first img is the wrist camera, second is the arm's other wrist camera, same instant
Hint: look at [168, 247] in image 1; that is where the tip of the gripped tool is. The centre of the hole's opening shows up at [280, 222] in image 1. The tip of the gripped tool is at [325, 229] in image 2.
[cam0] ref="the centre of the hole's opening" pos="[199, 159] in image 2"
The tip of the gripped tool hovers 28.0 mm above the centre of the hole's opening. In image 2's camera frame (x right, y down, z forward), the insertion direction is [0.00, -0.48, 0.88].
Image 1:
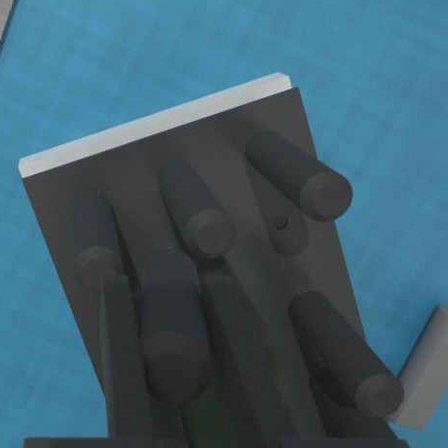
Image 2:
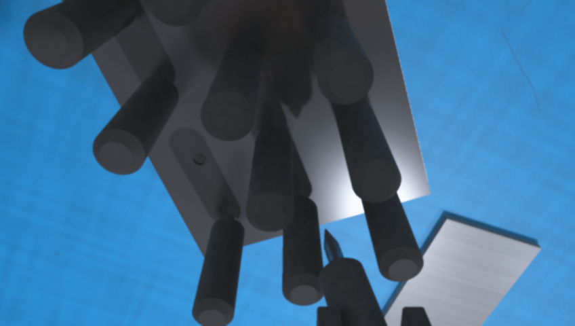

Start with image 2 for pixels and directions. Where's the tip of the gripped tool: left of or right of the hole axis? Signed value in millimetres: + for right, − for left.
37.6
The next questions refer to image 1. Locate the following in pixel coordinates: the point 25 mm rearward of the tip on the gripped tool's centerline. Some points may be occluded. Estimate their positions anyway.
[170, 294]
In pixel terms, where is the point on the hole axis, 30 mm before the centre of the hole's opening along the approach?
[330, 275]
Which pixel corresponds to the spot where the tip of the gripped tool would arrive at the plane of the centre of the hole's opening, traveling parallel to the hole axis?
[150, 202]
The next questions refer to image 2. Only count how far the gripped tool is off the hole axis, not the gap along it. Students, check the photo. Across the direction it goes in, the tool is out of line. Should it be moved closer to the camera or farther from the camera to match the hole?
Closer
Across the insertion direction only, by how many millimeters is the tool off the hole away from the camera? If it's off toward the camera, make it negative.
+1.5 mm
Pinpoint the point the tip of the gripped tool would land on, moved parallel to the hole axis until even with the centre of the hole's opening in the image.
[319, 175]
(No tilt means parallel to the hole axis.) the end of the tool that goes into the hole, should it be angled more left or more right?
right
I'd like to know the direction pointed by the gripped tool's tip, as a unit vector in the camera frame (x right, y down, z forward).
[-0.17, -0.56, 0.81]
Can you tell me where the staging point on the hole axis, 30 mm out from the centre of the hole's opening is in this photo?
[179, 215]
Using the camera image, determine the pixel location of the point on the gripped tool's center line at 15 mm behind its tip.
[340, 272]
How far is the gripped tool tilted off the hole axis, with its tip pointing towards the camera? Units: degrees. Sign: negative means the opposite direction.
5
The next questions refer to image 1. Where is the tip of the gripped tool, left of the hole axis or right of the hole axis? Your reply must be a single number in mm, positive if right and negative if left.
-37.1
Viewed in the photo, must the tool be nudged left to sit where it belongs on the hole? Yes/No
No
